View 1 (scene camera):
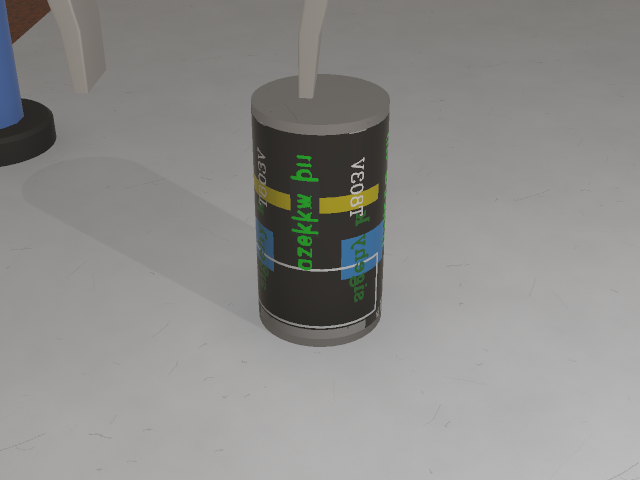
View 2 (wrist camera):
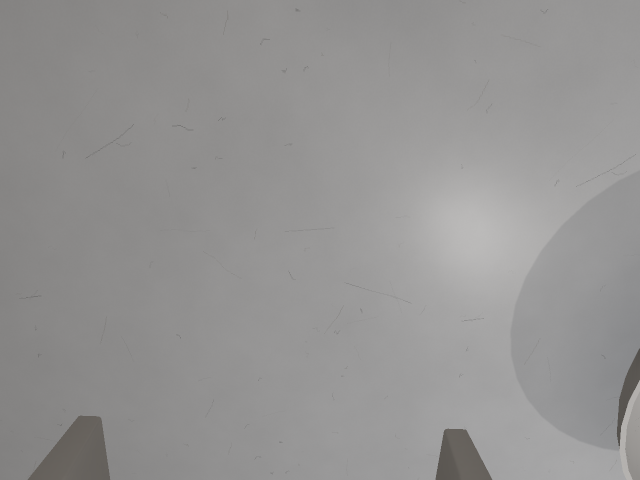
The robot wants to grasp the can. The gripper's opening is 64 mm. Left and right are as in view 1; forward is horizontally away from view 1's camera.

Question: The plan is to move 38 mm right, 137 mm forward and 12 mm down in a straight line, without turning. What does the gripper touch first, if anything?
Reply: Nothing
